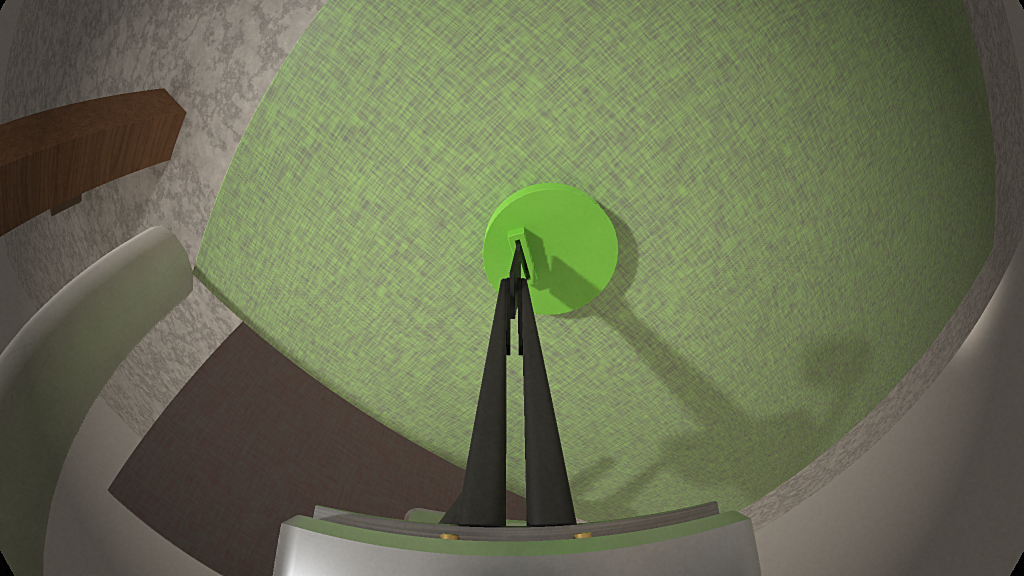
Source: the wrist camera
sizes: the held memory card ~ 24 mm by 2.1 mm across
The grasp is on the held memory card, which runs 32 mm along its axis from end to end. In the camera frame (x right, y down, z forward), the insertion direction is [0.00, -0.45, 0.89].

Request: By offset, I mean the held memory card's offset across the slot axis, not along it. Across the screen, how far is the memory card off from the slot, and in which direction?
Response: 2.3 mm to the left

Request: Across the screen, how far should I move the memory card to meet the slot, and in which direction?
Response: 2.3 mm to the right

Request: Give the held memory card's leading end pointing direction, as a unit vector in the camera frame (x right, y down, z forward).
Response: [0.11, -0.48, 0.87]

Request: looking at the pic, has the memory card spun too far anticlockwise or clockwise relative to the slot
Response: clockwise

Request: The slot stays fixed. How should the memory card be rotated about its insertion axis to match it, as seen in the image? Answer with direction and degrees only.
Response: counterclockwise 15 degrees

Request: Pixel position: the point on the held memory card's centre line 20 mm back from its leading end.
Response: (515, 283)

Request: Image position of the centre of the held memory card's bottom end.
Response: (519, 264)

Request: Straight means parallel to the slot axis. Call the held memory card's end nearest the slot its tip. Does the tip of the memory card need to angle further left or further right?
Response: Further left

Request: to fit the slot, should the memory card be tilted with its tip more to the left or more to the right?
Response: left

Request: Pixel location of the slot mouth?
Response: (523, 260)

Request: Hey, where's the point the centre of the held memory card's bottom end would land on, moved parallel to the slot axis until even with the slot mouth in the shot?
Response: (518, 259)

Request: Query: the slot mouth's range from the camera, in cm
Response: 19.5 cm

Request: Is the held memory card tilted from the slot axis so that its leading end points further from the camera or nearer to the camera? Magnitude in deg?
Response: 1° nearer
